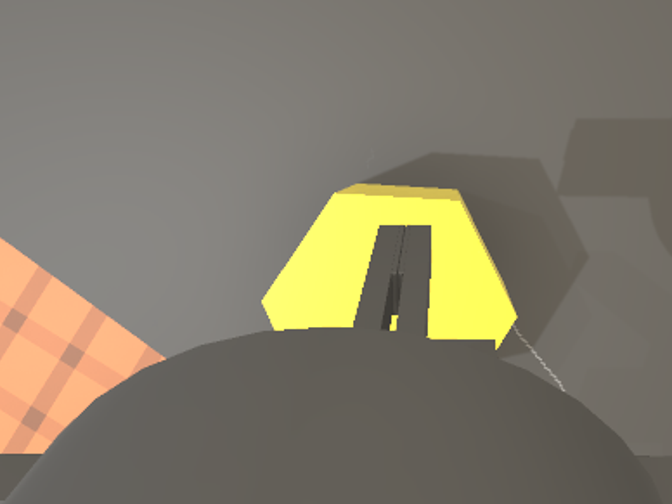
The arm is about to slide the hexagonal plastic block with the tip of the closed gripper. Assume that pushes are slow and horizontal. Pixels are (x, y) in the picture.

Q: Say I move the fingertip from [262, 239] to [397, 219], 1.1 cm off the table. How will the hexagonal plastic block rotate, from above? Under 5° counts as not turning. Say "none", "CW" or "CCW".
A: CW
